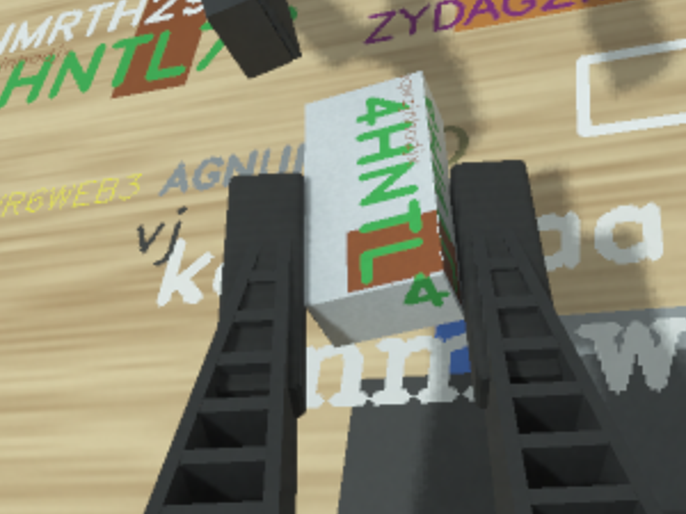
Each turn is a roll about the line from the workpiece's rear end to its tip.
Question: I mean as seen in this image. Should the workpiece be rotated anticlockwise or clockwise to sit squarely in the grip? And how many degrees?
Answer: Clockwise, 17.1°
